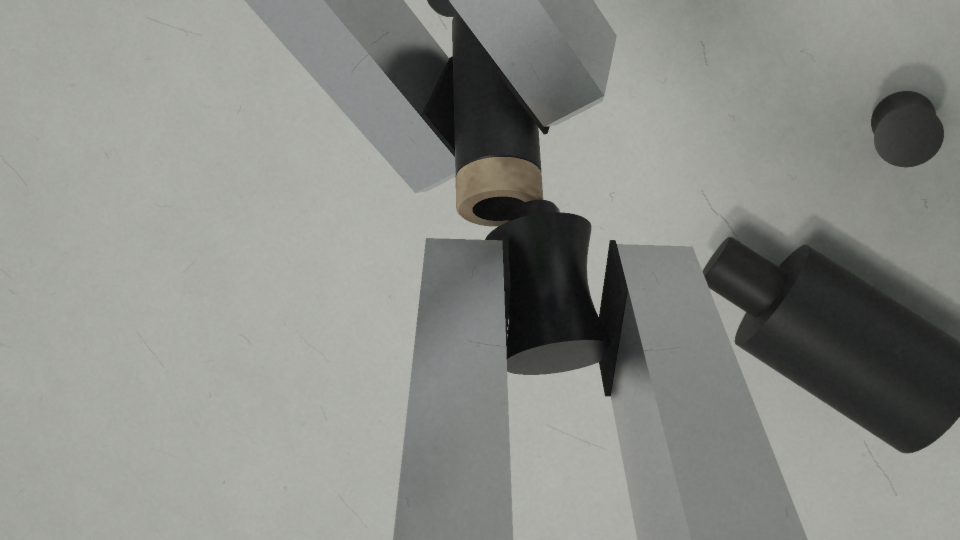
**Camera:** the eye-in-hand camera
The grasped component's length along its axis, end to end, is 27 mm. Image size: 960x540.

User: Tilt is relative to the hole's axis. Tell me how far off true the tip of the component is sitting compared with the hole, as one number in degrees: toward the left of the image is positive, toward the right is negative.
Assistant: 6°

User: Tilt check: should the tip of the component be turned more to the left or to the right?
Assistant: right

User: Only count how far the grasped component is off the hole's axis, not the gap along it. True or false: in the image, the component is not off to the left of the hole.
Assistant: True

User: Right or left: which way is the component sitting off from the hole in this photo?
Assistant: right

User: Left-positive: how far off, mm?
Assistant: -5.8 mm
